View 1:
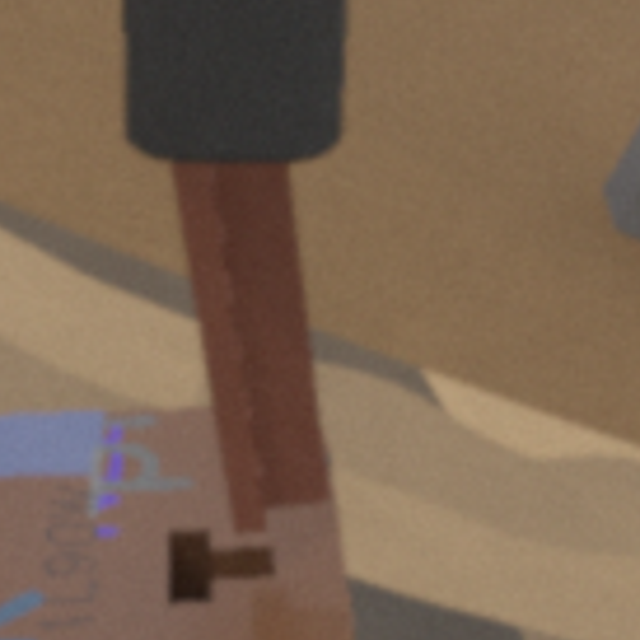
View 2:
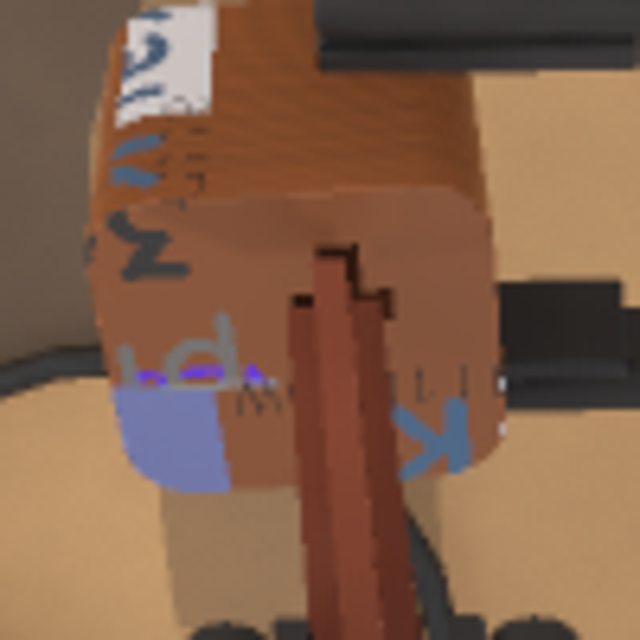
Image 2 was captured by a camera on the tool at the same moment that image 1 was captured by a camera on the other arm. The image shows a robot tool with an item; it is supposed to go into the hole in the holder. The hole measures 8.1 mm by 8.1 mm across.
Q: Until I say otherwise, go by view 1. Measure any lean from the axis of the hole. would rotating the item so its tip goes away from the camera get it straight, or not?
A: no
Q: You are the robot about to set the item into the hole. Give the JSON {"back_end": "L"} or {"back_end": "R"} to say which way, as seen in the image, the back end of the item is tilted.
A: {"back_end": "L"}
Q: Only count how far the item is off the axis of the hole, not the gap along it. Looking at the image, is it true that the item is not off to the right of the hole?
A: No
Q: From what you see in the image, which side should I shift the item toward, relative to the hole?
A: The left
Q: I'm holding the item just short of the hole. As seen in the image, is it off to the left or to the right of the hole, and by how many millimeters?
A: To the right, 5 mm
